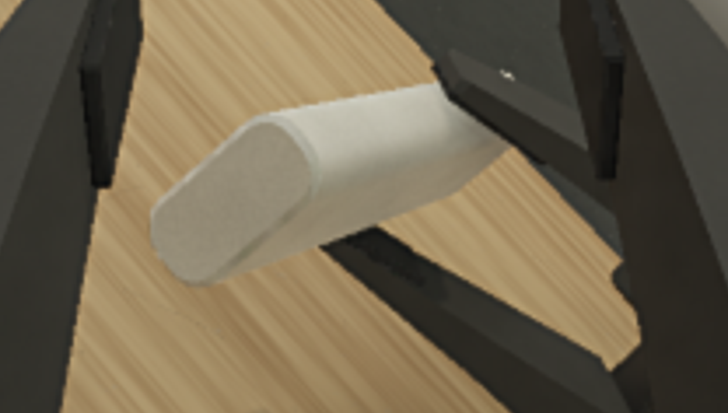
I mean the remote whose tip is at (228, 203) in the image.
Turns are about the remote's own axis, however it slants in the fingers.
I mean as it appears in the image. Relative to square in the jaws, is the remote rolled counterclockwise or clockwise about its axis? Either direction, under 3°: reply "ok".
clockwise
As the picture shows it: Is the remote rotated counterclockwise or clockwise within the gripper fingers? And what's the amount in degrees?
clockwise, 6°
